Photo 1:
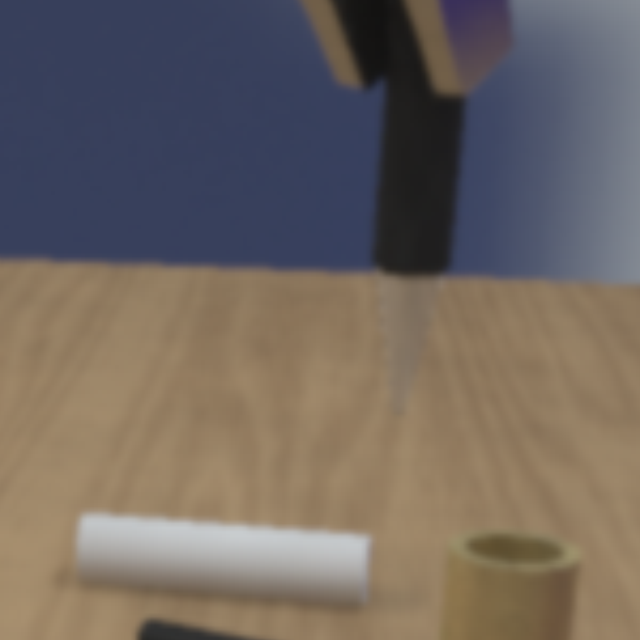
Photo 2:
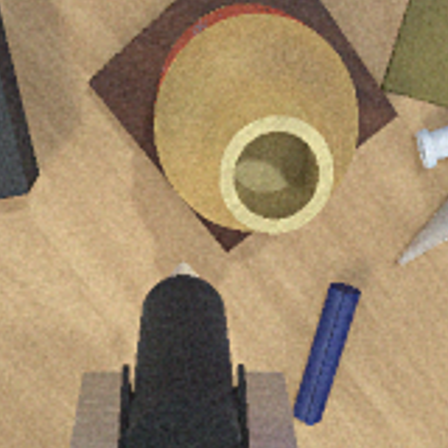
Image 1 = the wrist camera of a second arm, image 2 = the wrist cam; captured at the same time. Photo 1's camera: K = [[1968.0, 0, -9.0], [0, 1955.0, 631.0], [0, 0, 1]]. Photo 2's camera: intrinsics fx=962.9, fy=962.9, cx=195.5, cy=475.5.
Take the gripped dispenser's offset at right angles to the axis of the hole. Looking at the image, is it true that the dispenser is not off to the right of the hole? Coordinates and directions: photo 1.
Yes
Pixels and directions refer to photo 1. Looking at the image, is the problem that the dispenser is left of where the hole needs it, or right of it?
It's left of it.
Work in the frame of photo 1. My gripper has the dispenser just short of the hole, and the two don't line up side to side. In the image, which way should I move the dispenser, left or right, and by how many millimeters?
Right, 17 mm
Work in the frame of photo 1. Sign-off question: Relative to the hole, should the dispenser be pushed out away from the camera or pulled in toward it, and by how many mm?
In toward the camera, 1 mm
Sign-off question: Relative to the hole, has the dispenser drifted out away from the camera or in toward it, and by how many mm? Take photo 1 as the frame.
Out away from the camera, 1 mm
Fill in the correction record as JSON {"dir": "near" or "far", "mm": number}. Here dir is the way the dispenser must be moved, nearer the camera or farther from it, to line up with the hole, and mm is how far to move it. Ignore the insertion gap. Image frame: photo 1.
{"dir": "near", "mm": 1}
